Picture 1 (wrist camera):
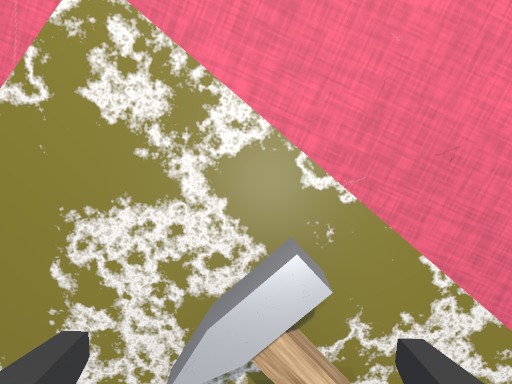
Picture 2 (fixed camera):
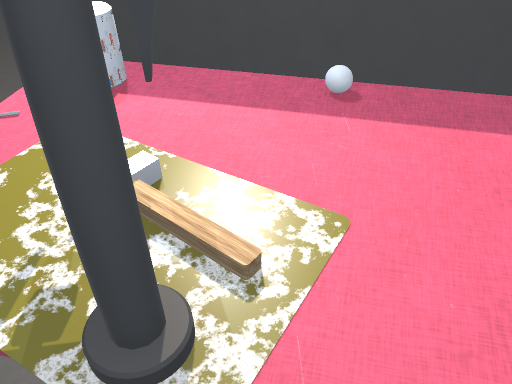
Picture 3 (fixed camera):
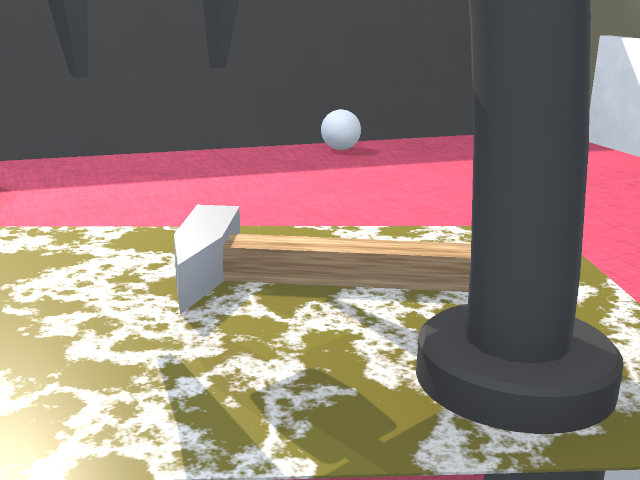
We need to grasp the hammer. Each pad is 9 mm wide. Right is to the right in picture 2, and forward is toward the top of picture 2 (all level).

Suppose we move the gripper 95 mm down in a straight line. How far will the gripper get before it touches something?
All the way
